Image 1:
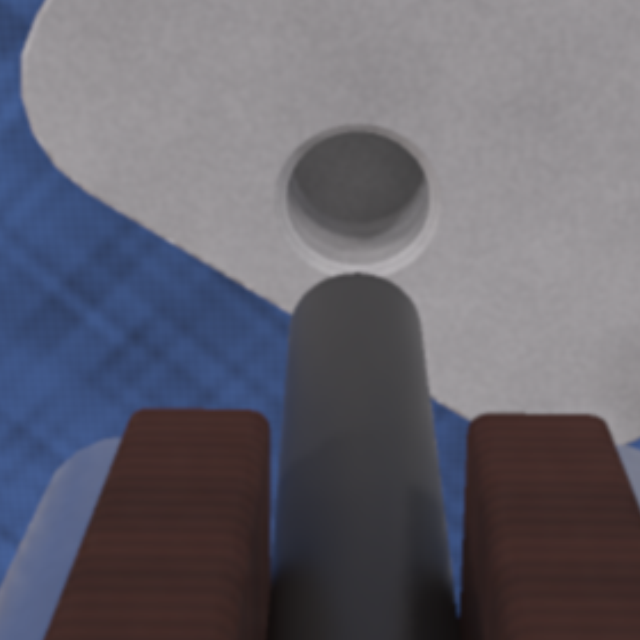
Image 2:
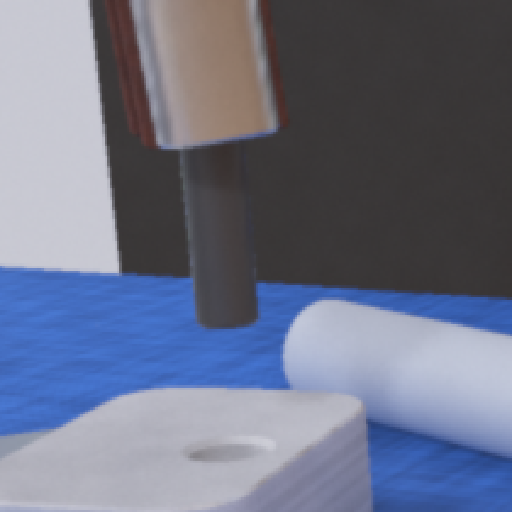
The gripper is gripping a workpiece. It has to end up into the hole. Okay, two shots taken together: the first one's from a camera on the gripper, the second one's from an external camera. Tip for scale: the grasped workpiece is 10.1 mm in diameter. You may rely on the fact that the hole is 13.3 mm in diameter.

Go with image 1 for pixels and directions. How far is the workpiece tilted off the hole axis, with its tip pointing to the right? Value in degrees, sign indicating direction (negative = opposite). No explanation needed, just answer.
-1
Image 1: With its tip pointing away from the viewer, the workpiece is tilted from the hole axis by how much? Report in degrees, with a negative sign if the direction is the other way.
-1
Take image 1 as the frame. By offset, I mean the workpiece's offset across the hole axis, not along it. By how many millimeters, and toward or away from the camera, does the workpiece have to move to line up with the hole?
1.9 mm toward the camera.
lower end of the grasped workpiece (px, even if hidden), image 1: (355, 327)
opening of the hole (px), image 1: (358, 204)
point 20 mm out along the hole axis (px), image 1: (356, 302)
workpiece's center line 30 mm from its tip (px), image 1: (361, 586)
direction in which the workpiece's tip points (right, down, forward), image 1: [-0.02, -0.39, 0.92]
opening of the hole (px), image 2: (228, 448)
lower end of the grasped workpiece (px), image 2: (228, 324)
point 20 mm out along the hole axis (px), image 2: (216, 328)
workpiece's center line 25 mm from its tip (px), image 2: (214, 166)
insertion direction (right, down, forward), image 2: [0.03, 0.94, 0.34]
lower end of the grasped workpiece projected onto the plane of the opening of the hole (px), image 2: (240, 447)
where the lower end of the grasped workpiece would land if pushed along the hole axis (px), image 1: (357, 223)
